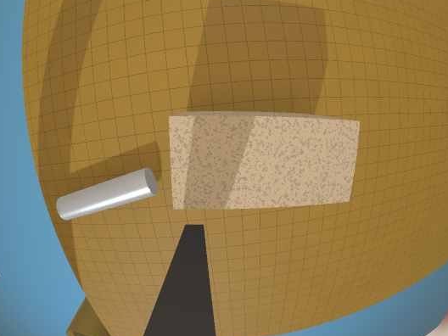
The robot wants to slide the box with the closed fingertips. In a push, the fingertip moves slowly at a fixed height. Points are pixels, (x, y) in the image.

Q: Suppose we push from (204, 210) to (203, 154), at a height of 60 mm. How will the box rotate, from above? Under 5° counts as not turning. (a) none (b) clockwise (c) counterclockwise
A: b
